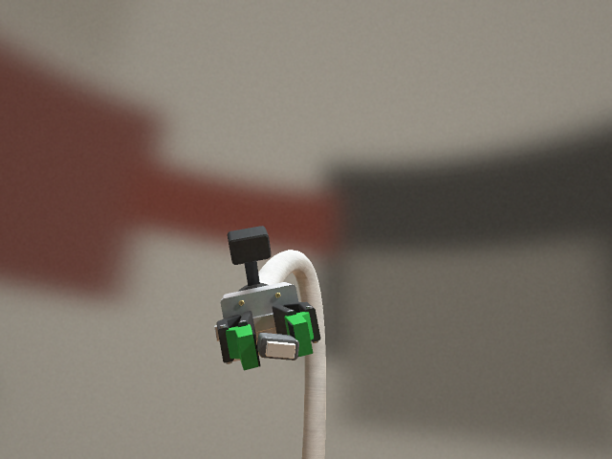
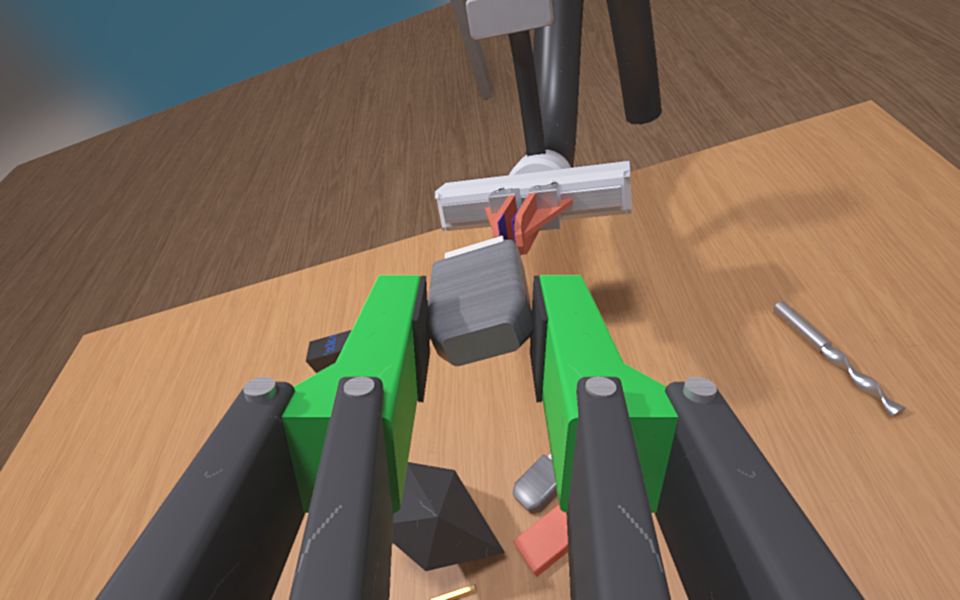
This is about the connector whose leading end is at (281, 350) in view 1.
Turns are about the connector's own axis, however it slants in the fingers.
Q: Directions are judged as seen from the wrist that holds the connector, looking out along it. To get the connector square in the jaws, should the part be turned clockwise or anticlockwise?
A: Clockwise
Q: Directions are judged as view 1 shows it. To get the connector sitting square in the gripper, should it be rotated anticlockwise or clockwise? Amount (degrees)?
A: Anticlockwise, 18°
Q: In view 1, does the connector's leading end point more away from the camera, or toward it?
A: Toward
